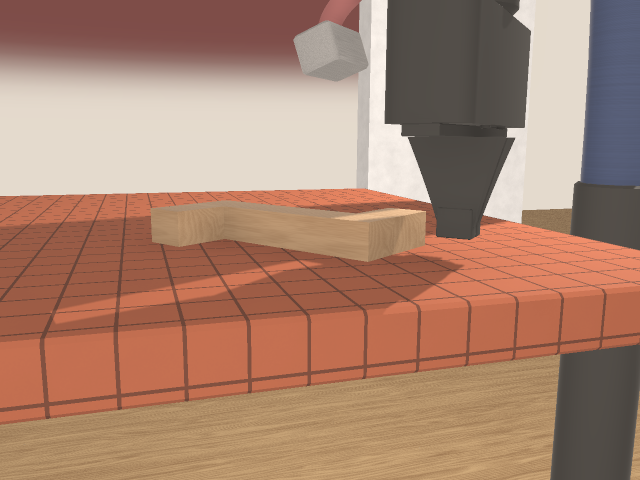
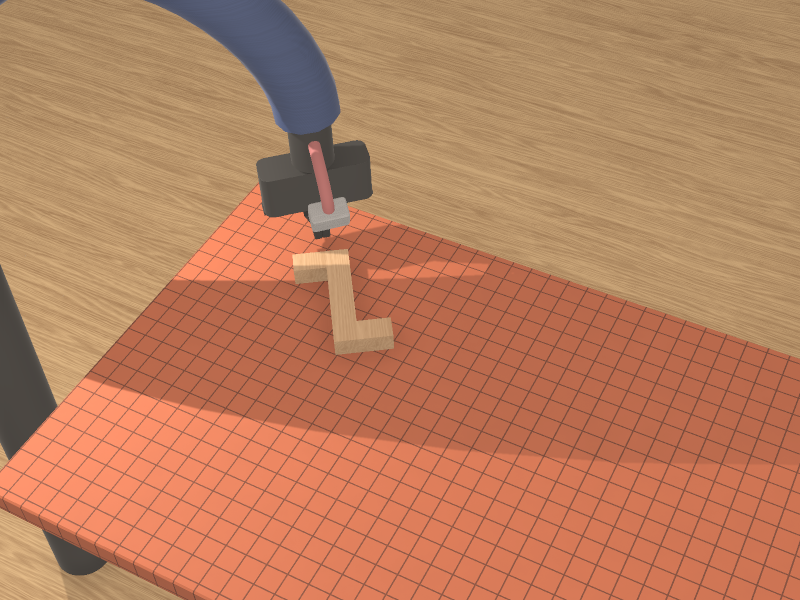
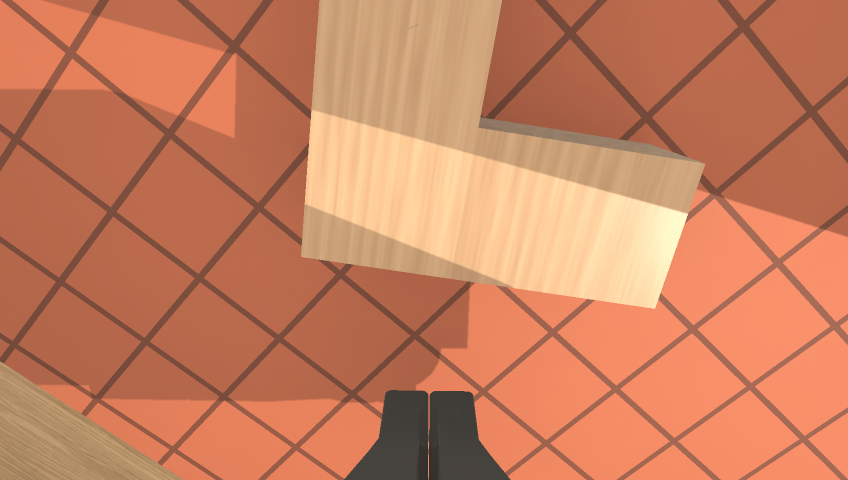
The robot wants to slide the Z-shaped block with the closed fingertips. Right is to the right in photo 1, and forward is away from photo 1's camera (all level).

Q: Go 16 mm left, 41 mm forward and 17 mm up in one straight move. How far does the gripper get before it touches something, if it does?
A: All the way
